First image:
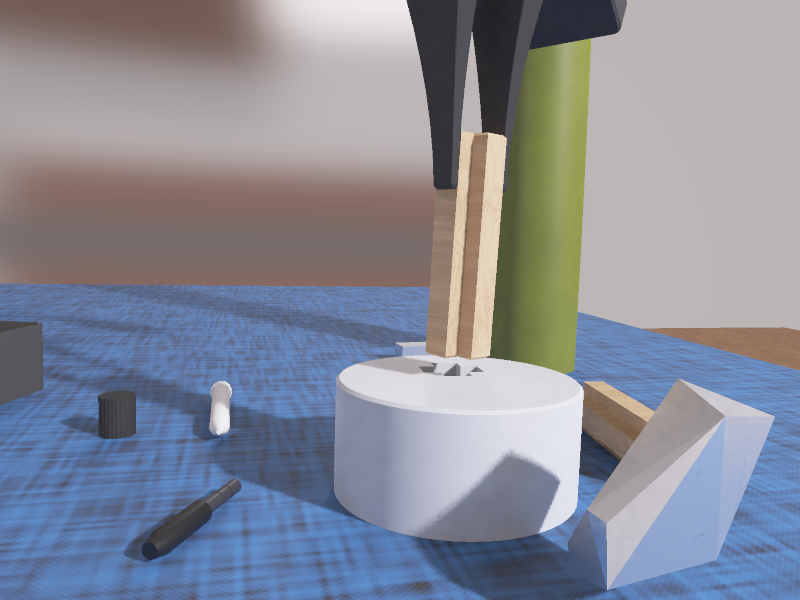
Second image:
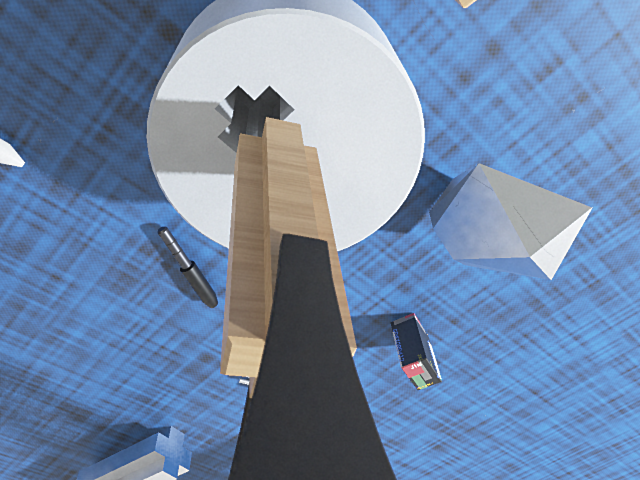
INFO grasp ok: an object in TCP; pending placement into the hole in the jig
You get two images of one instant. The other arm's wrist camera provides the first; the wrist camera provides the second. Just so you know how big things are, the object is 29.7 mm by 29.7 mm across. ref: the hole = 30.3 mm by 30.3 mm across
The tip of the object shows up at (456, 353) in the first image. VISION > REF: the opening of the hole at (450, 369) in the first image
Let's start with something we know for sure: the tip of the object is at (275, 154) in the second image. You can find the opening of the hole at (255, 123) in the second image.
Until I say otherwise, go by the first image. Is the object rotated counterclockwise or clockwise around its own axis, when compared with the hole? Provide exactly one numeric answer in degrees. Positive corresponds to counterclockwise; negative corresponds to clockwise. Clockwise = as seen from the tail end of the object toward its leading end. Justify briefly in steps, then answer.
Across its leading end, its midline runs from (436, 347) to (478, 358)
Matched to the hole, that would run from (450, 347) to (464, 359)
So it's rolled about 33° counterclockwise
Final answer: 33
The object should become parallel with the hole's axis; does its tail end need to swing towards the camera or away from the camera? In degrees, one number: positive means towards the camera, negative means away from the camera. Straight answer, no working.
-1
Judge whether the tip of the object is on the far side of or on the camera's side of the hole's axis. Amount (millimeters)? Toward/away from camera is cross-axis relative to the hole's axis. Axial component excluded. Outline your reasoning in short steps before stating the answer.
The first image: leading end at (456, 353), hole at (450, 369)
The second image: leading end at (275, 154), hole at (255, 123)
Let g be the gap along the axis, d the offset away from the first image's camera, and s the offset to the right in the first image
s ≈ 2.6 mm
In the first image it looks 7.7 mm out along the axis: 0.98 g + 0.21 d = 7.7
In the second image it looks 10.7 mm out along the axis: 0.42 g - 0.72 d - 0.56 s = 10.7
Solving: g = 10.2 mm, d = -10.9 mm
Final answer: camera's side, 10.9 mm
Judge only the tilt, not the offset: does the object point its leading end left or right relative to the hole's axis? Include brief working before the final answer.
Leading end at (456, 353)
50 mm back along its center line: (464, 249)
If it were straight, that would be at (461, 248)
The difference has a component of 3.5 px right
At about 2.13 px/mm, that's 3.5 / 2.13 = 1.6 mm
Its tail end leans asin(1.6 / 50) = 2° that way, so its leading end points left
Final answer: left
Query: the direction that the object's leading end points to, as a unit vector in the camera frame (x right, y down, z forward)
[-0.06, 0.99, 0.12]
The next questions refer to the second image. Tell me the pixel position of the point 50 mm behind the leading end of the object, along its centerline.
(280, 229)
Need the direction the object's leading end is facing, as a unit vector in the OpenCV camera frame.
[-0.10, -0.61, 0.79]
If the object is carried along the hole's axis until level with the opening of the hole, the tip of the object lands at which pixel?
(275, 142)
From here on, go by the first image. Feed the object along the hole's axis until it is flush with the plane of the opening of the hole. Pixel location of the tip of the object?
(456, 374)
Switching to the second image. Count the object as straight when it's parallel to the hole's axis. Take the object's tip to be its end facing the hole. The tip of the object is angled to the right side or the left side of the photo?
It is angled to the left side.
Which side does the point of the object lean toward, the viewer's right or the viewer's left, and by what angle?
The viewer's left, 2°
